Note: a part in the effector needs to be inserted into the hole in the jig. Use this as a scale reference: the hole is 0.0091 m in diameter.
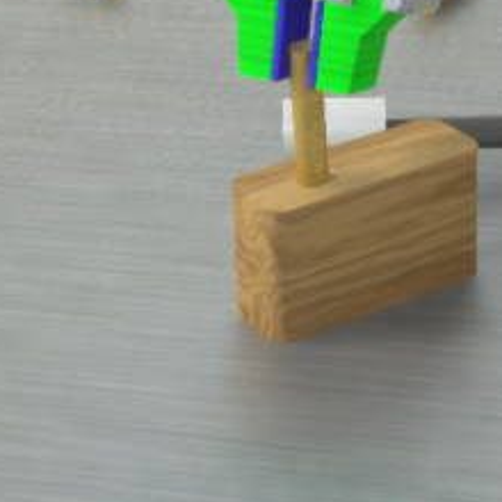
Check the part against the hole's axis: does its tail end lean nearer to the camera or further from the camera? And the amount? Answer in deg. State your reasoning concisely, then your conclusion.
Bottom at [312, 180]
30 mm back along its center line: [306, 72]
If it were straight, that would be at [309, 74]
The difference has a component of 1.6 px further from the camera
At about 1.6 px/mm, that's 1.6 / 1.6 = 1.0 mm
Its tail end leans asin(1.0 / 30) = 2° that way, so its bottom points nearer to the camera
Final answer: 2 degrees further

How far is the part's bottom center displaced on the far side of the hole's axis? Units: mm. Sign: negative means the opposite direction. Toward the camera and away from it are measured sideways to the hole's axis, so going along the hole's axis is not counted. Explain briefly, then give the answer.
Bottom at [312, 180], hole at [317, 175]
Gap along the axis ≈ 0.3 mm
Pushed straight in, it lands at [312, 182]
Its miss has a component of 6.0 px nearer to the camera
Scale that way ≈ 1.74 px/mm
Offset = 6.0 / 1.74 = 3.4 mm
Final answer: -3.4

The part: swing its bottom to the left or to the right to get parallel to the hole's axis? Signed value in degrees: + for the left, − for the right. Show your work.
Bottom at [312, 180]
30 mm back along its center line: [306, 72]
If it were straight, that would be at [309, 74]
The difference has a component of 3.6 px to the left
At about 3.97 px/mm, that's 3.6 / 3.97 = 0.9 mm
Its tail end leans asin(0.9 / 30) = 2° that way, so its bottom points to the right
Final answer: 2
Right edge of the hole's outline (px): [335, 175]
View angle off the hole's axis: 63 degrees
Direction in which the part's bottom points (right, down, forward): [0.06, 0.94, 0.35]
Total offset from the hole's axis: 3.7 mm
